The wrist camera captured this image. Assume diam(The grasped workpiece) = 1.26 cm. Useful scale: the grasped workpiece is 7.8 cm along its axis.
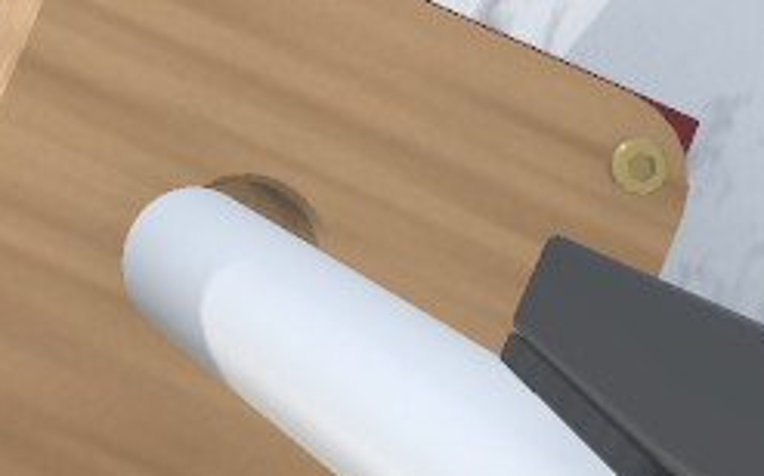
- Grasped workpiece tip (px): [193, 261]
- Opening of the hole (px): [247, 259]
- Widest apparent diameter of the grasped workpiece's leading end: 150 px
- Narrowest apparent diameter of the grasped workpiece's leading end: 140 px
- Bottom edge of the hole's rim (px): [248, 335]
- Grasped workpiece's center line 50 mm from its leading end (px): [480, 462]
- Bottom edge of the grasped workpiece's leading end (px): [193, 336]
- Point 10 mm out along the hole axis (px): [279, 286]
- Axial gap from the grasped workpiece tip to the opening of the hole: 1.0 mm
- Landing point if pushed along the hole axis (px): [190, 259]
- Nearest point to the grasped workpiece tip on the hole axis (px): [250, 261]

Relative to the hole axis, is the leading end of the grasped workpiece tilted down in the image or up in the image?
Up

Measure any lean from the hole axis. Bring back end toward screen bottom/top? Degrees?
Toward screen top, 1.8°

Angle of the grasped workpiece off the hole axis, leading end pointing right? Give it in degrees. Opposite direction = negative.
-7.2

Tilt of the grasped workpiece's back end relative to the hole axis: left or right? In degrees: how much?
Right, 7.2 deg

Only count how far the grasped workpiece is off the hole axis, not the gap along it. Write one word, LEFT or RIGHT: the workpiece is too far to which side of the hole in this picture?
LEFT

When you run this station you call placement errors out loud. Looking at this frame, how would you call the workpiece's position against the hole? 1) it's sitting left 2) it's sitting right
1
